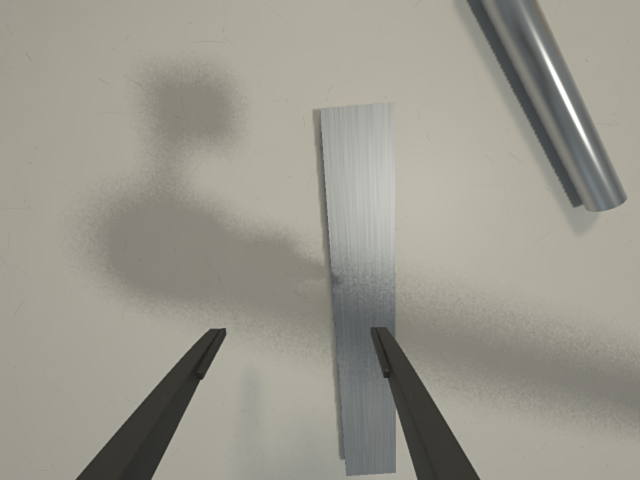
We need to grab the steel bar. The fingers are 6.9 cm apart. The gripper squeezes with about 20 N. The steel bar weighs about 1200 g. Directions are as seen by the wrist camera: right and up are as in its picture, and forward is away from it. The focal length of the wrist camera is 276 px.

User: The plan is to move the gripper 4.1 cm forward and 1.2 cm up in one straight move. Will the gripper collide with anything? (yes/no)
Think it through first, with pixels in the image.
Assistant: Path of the gripper's tip: (298, 330) to (303, 290)
Height above the table: 6.4 cm to 2.1 cm
Nothing is in the way.
Answer: no

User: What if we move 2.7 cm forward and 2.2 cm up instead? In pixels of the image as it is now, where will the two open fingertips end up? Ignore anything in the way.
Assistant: (242, 278) and (361, 277)

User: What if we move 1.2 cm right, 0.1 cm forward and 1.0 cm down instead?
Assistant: (251, 351) and (394, 350)

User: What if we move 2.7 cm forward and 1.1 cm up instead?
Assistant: (242, 297) and (361, 296)
